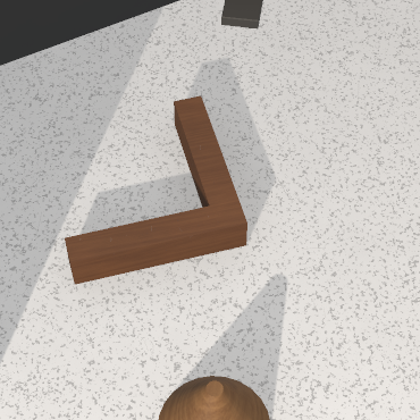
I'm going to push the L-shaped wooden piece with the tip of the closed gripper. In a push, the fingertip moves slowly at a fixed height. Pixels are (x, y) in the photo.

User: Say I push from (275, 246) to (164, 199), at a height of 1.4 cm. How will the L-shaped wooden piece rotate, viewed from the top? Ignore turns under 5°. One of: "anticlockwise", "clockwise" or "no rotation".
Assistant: no rotation

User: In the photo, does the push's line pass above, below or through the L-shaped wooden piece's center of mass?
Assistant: Through it

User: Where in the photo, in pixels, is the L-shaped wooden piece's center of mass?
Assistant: (179, 204)

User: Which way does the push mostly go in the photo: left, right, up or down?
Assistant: left
